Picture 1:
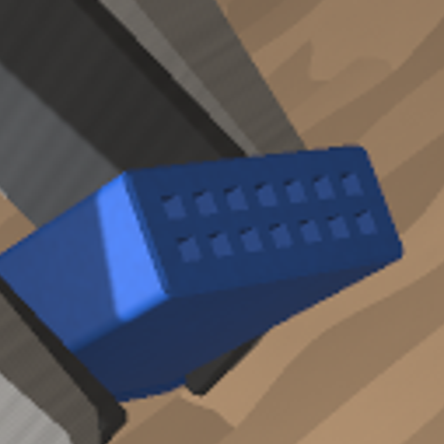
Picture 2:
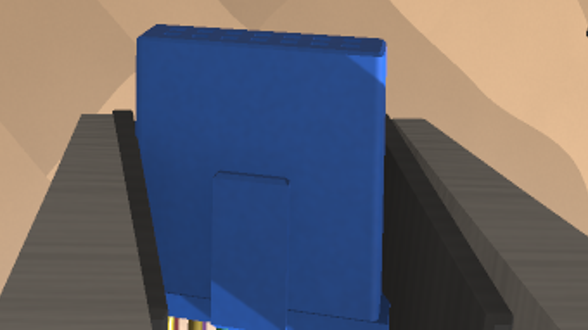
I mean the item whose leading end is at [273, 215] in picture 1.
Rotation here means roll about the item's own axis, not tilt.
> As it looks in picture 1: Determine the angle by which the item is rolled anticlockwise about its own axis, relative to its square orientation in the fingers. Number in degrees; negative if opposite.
-19
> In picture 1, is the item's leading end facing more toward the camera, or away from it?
Toward
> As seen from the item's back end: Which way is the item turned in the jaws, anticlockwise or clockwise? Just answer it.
Anticlockwise
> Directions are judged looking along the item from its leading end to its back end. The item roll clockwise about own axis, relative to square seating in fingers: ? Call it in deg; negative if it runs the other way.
19
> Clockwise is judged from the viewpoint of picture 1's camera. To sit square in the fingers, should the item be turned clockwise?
No
